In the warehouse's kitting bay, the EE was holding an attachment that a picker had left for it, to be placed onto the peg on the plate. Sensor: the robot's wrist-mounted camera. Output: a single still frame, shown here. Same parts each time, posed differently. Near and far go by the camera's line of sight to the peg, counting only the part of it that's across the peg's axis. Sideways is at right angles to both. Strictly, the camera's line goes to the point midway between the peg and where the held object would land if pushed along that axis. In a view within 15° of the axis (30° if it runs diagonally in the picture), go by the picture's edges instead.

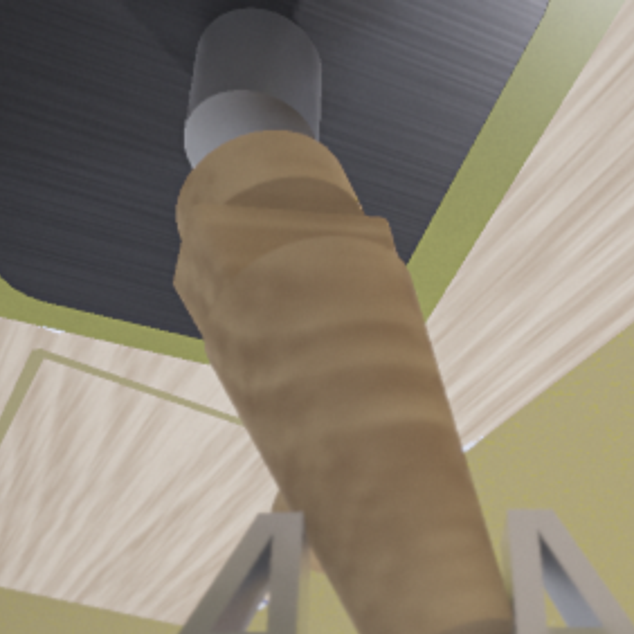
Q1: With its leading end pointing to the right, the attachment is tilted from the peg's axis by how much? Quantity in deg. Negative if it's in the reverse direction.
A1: -19
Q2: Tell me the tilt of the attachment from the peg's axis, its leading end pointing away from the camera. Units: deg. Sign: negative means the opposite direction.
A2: 5
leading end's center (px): (263, 207)
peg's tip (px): (251, 150)
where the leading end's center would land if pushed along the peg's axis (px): (268, 149)
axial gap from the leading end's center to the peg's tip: 11 mm

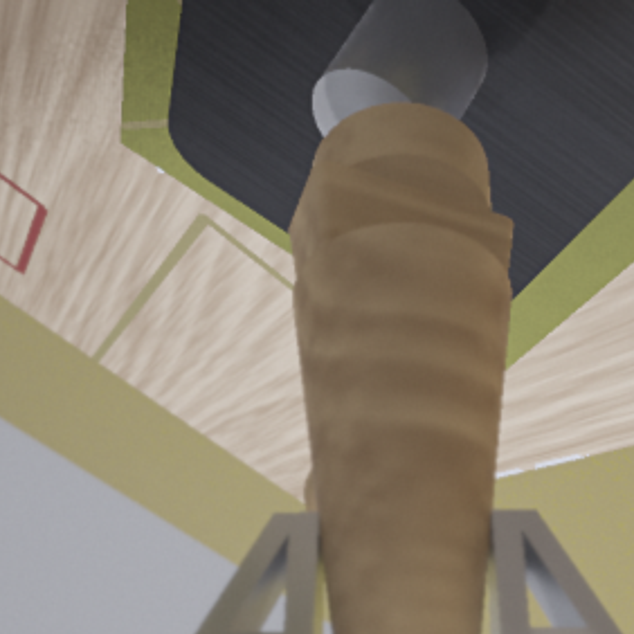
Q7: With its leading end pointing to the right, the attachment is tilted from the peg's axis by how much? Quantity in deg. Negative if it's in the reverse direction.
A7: -22
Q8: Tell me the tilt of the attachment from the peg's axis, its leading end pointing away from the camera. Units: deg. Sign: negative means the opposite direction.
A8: 17
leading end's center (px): (400, 177)
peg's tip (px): (372, 130)
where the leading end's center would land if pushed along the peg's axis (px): (417, 149)
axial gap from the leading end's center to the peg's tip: 5 mm
